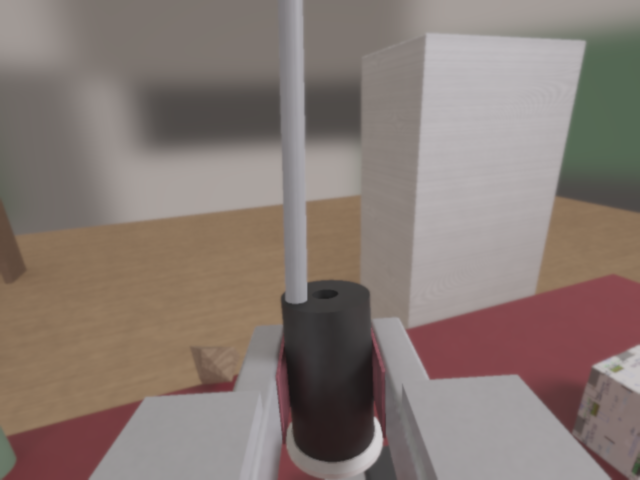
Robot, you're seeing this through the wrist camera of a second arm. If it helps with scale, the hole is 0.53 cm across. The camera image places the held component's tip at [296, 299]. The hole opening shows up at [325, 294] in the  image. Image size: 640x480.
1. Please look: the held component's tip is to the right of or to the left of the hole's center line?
left
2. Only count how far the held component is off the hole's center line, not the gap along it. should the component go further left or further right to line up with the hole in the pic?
further right
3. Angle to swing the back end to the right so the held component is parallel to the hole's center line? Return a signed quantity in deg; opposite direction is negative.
-3
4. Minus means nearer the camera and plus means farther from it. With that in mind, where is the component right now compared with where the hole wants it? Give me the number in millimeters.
-2.4 mm
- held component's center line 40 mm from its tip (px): [291, 77]
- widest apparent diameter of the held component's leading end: 21 px
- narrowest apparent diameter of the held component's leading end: 7 px
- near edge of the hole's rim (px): [326, 299]
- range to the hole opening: 6.9 cm
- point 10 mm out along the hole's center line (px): [322, 245]
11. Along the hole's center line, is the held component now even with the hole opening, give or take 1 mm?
yes
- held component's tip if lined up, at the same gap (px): [325, 292]
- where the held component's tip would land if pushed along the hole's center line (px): [296, 300]
